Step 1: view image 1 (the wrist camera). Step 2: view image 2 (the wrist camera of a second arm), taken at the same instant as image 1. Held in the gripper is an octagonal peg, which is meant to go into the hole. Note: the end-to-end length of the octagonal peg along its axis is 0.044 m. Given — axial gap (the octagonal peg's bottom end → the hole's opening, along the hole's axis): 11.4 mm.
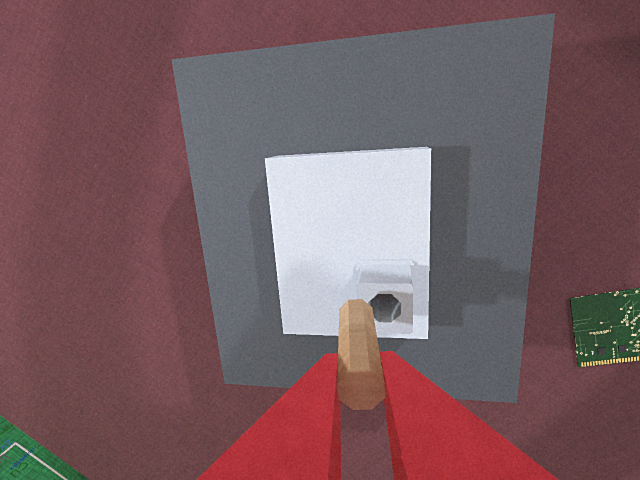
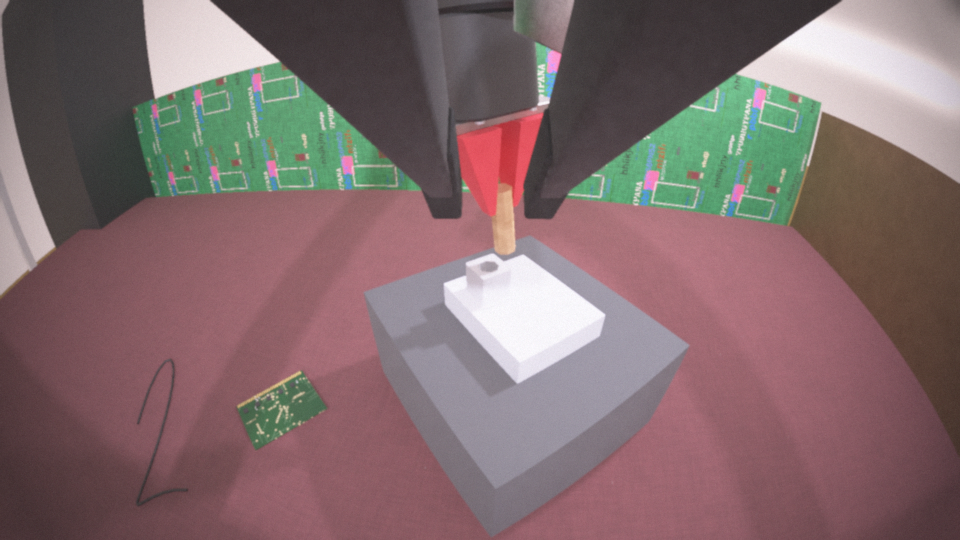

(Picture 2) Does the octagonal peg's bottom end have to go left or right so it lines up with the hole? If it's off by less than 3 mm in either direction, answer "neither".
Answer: left
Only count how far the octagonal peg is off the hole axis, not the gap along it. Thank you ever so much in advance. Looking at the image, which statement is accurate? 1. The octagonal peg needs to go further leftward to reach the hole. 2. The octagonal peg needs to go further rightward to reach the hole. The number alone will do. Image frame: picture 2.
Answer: 1
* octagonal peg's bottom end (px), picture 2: [505, 248]
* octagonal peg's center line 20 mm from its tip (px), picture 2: [503, 222]
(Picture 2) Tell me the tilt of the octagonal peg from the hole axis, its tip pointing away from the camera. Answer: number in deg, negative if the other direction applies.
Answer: 4
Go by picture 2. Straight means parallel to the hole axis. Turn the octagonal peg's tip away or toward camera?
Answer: toward
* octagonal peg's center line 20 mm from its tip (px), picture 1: [358, 342]
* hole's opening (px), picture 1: [384, 308]
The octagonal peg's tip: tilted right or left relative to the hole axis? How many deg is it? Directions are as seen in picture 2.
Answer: 6 degrees right
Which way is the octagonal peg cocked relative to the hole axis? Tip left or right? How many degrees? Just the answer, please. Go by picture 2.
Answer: 6 degrees right
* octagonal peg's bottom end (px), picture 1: [356, 314]
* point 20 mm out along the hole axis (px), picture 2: [488, 239]
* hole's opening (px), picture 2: [488, 266]
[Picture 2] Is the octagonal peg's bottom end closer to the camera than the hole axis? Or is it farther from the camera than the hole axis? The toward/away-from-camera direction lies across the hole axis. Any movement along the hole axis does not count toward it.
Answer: farther
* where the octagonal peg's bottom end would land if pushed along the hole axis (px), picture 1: [358, 301]
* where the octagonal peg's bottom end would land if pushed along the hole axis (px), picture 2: [504, 263]
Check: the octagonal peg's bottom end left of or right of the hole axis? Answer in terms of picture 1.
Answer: left
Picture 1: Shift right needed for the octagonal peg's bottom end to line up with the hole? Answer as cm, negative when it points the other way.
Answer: 1.12
